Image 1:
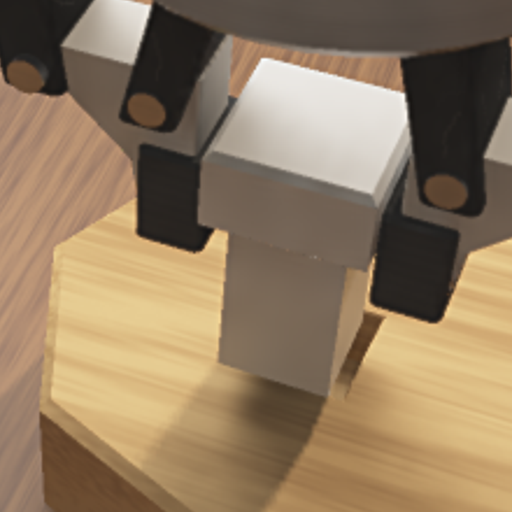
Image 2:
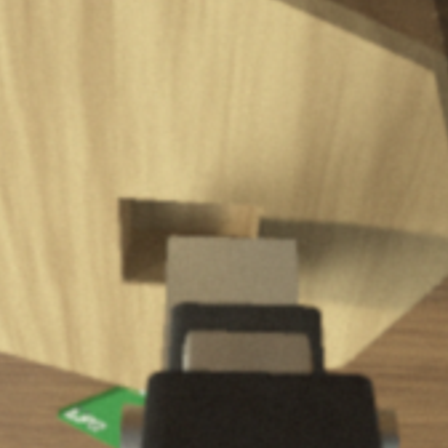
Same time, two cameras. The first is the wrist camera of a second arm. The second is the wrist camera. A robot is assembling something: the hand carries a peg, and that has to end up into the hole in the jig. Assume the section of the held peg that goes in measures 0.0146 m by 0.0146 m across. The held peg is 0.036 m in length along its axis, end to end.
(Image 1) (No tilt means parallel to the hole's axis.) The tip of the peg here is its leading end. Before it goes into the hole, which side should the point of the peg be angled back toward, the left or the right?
It should be angled back toward the right.
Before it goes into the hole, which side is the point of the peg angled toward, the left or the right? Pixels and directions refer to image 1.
It's angled toward the left.
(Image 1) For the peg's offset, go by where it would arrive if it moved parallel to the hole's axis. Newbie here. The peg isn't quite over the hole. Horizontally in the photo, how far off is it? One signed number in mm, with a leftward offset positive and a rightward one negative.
+1.6 mm
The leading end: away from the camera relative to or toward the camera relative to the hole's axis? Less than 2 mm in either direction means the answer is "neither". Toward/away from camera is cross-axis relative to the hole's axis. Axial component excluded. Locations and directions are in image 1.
Toward
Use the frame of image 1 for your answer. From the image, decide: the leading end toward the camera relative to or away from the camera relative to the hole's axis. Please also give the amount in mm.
Toward, 5.1 mm
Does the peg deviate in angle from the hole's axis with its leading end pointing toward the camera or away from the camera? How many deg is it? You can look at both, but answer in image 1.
Away, 2°
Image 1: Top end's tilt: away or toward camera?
toward
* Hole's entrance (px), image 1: [303, 339]
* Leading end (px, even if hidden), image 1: [290, 344]
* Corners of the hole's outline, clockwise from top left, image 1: [266, 283], [383, 317], [342, 399], [220, 361]
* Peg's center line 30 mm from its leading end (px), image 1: [312, 166]
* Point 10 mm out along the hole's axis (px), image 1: [307, 282]
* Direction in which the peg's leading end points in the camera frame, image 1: [0.01, 0.71, 0.70]
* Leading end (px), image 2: [230, 275]
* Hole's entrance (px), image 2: [188, 247]
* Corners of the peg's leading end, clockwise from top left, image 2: [173, 236], [291, 239], [281, 310], [175, 307]
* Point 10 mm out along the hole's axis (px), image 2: [182, 314]
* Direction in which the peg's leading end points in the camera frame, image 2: [0.00, -0.80, 0.61]
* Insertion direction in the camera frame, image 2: [0.03, -0.82, 0.58]
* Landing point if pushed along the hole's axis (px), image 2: [231, 250]
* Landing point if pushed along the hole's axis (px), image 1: [288, 365]
